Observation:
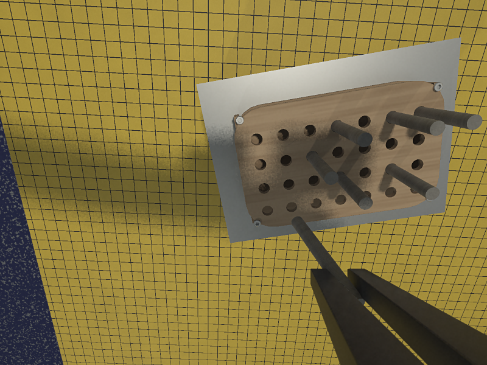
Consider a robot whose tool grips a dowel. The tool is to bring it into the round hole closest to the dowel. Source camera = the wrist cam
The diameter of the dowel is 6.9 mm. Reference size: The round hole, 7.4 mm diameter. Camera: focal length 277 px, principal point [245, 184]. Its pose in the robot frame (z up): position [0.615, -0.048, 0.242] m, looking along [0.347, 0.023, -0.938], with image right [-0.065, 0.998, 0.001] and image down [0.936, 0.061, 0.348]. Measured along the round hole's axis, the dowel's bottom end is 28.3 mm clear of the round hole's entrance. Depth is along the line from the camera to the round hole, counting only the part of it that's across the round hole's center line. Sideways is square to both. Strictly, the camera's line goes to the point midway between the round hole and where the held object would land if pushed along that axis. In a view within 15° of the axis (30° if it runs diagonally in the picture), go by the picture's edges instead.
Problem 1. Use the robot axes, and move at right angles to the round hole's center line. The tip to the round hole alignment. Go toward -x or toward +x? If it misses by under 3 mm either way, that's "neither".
+x
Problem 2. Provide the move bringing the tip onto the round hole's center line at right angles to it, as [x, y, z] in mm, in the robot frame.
[4.3, 2.1, 0.0]
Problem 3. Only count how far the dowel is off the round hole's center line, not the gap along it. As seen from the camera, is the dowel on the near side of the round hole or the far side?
near
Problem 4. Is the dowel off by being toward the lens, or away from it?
Toward the lens, 5 mm.
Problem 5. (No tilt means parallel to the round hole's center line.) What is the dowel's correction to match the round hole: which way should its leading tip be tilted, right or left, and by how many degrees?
Right, 11 degrees
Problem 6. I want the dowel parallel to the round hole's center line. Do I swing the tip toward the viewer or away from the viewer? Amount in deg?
15° away
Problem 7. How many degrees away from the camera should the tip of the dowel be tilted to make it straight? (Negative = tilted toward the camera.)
15°
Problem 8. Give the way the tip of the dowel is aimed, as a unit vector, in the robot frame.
[-0.14, -0.28, -0.95]
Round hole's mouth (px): [291, 207]
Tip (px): [296, 221]
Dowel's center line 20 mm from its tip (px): [313, 244]
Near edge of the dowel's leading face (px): [295, 216]
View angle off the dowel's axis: 45°
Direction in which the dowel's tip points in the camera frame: [-0.28, -0.48, 0.83]
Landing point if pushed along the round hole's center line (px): [289, 201]
